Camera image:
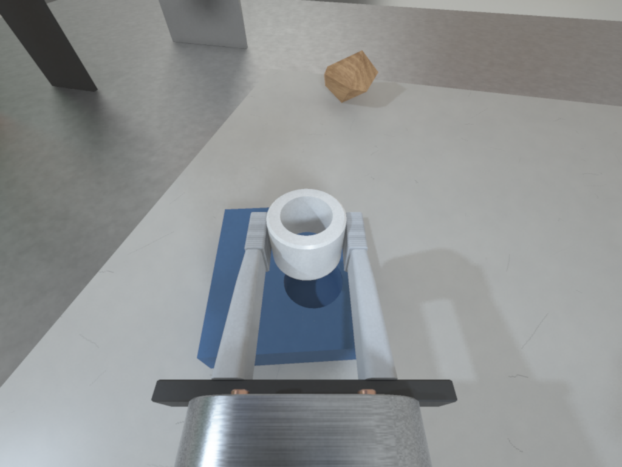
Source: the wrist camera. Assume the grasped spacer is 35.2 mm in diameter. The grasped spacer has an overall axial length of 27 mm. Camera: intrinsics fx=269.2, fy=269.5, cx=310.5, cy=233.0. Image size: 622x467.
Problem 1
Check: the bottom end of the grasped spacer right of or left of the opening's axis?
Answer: left
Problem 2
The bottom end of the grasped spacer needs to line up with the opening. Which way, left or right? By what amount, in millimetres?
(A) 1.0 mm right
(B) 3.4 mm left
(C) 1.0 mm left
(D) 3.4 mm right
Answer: D
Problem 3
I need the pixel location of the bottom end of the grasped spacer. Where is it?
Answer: (307, 249)
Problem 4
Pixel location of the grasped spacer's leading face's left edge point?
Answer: (273, 249)
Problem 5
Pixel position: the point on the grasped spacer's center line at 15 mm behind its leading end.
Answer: (306, 231)
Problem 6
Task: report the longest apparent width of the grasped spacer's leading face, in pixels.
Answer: 68
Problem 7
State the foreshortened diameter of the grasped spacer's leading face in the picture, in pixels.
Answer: 56
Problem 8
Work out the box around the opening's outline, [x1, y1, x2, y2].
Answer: [283, 255, 342, 308]
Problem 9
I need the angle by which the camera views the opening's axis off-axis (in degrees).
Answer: 28.1
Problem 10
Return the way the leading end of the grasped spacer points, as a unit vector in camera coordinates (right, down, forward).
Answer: [0.00, 0.61, 0.79]
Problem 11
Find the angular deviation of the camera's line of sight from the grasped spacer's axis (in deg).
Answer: 34.5
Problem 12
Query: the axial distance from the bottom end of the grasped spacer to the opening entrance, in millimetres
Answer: 36.9
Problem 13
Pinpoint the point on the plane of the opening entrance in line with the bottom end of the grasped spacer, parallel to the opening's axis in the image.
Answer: (307, 283)
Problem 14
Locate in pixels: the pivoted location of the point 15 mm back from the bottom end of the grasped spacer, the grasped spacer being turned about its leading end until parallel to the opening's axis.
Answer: (306, 231)
